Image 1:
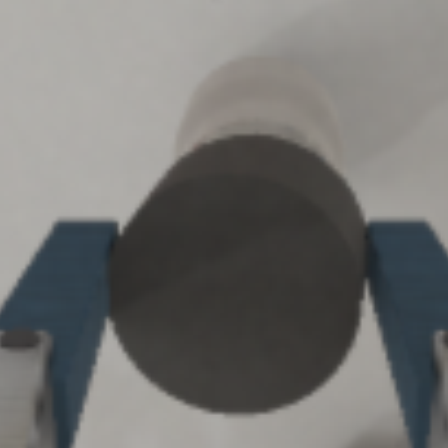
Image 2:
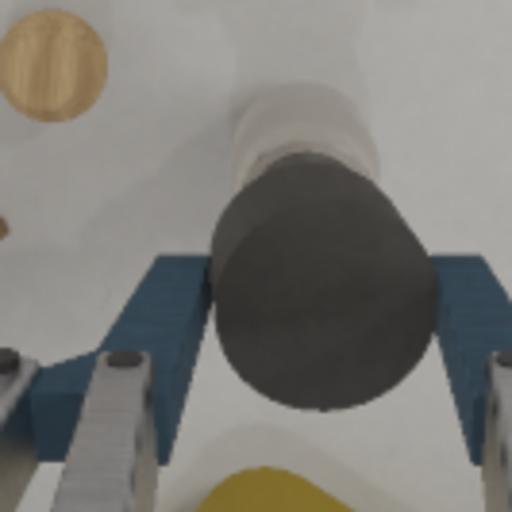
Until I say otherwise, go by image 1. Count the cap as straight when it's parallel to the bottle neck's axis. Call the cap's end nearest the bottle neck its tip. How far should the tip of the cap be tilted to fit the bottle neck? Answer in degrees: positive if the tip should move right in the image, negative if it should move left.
-5.7°
